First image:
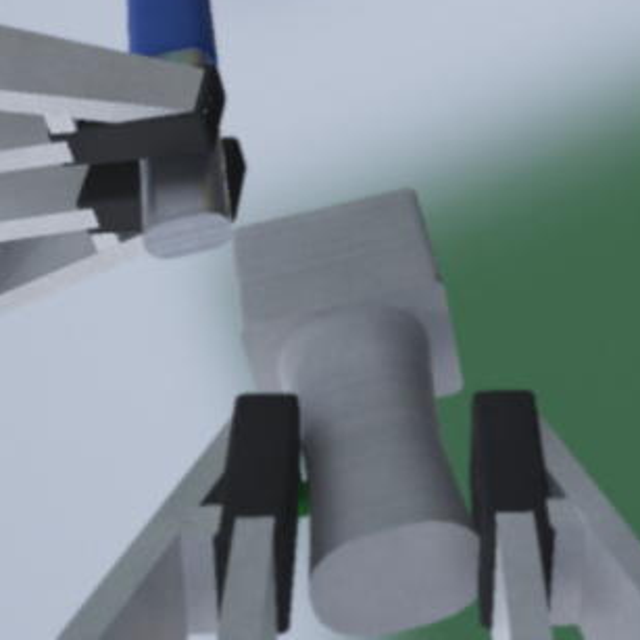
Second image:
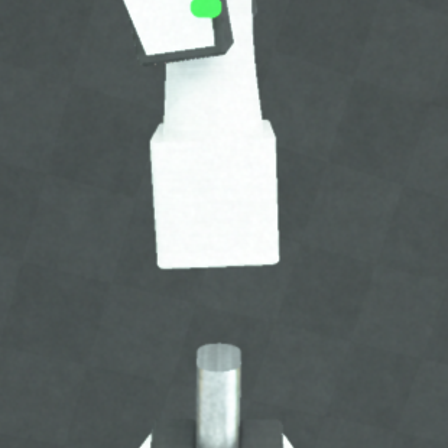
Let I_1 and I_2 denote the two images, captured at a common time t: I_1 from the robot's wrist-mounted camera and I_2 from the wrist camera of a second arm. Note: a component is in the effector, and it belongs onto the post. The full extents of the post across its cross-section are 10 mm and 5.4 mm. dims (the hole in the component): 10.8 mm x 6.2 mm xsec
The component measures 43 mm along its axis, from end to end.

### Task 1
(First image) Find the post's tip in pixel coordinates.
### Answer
[188, 236]

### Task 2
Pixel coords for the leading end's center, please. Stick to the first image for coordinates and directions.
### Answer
[335, 261]

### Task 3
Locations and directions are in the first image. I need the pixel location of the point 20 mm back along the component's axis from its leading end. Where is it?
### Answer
[361, 389]

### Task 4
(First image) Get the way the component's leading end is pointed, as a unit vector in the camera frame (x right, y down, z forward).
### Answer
[-0.22, -0.55, 0.81]

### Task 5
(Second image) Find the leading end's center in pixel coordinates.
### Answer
[218, 247]

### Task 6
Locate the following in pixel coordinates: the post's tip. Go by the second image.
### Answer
[218, 357]

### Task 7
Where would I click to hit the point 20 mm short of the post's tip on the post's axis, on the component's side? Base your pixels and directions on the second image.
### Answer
[221, 197]

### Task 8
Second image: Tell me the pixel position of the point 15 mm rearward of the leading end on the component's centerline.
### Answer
[214, 137]

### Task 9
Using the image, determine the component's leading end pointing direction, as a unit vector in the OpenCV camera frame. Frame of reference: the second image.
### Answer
[0.03, 0.96, 0.27]

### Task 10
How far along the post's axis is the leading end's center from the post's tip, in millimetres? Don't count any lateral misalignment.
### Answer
10.0 mm

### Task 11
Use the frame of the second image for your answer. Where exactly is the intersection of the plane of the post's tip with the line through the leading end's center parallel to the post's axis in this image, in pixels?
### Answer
[217, 317]

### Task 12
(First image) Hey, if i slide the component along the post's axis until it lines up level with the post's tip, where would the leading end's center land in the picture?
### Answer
[323, 203]

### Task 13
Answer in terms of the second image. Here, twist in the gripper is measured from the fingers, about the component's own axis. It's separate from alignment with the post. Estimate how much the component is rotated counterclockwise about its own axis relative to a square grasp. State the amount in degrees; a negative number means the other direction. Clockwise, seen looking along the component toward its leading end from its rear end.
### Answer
10

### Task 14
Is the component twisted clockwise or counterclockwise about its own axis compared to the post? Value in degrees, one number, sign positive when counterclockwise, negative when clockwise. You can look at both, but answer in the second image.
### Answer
0

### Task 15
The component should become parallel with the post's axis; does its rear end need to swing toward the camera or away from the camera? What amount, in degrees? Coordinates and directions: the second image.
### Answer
0°

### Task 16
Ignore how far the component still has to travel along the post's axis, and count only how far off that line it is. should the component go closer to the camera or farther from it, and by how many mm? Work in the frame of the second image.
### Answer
closer to the camera, 15.5 mm

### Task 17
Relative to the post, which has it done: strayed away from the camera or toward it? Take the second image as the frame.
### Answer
away

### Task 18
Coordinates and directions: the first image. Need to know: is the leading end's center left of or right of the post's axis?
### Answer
right

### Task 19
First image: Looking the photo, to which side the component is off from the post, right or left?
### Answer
Right
